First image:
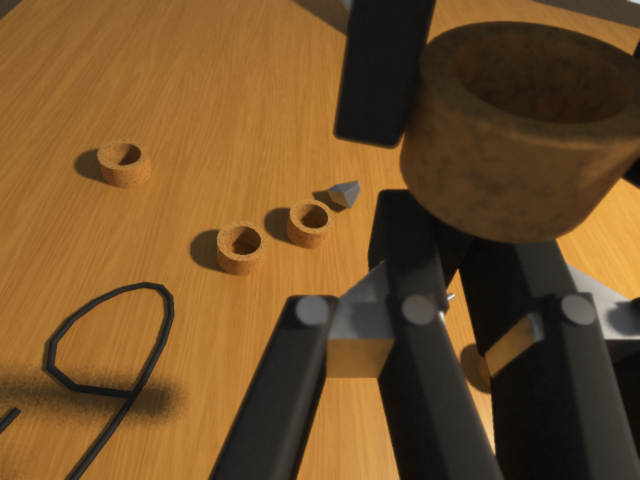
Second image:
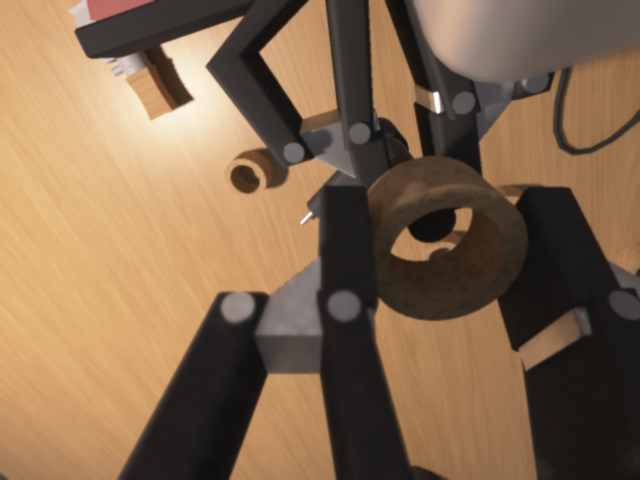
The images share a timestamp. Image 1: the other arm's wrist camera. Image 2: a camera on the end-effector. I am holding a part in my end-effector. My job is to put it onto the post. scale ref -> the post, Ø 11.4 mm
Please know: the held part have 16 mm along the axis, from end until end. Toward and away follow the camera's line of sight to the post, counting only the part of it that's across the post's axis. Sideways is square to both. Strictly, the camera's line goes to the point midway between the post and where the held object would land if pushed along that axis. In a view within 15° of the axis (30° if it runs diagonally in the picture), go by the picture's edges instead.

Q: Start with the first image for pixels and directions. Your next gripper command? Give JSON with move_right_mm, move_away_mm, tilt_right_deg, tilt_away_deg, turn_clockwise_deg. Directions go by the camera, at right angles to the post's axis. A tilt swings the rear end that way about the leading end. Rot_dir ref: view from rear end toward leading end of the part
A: {"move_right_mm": -3.4, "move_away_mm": 1.4, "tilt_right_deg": 0, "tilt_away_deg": 0, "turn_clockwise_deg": 0}
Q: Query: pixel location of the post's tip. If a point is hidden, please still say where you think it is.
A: (466, 173)
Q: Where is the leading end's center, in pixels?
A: (492, 170)
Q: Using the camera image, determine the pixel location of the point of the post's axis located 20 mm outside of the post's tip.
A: (512, 60)
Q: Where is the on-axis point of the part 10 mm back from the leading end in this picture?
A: (517, 116)
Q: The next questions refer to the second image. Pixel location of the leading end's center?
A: (423, 220)
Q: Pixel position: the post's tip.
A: (431, 222)
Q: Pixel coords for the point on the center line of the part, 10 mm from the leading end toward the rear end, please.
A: (436, 242)
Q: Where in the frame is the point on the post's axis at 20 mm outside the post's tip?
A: (461, 269)
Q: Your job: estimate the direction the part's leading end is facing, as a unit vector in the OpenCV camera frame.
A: [-0.02, -0.48, 0.88]
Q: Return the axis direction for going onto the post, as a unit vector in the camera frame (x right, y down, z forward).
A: [-0.02, -0.48, 0.88]
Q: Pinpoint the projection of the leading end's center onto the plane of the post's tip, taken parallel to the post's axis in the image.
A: (420, 213)
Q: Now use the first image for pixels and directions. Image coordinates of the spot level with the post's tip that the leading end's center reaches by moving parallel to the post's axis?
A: (484, 185)
